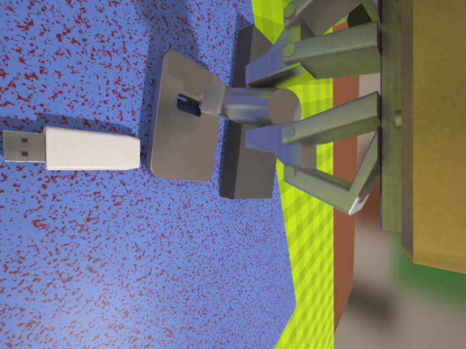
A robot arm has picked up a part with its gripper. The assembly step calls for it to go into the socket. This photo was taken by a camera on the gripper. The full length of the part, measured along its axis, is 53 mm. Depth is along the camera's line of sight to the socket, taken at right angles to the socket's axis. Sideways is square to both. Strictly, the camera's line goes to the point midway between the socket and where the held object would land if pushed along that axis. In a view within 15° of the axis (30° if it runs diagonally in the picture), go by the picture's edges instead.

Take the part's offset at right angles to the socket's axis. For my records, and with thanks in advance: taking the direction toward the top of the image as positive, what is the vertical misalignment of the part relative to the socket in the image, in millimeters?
-1 mm
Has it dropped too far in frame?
Yes
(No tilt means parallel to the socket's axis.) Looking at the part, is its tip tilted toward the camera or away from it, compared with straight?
away
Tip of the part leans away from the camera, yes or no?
Yes
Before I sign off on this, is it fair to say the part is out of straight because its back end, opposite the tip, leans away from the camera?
No
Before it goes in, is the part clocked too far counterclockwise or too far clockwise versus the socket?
counterclockwise
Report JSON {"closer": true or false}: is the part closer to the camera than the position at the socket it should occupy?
{"closer": false}
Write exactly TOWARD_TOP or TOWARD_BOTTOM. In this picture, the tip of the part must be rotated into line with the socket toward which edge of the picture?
TOWARD_BOTTOM
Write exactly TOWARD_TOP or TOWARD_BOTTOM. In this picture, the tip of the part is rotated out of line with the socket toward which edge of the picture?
TOWARD_TOP
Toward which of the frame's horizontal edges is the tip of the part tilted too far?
Toward the top edge
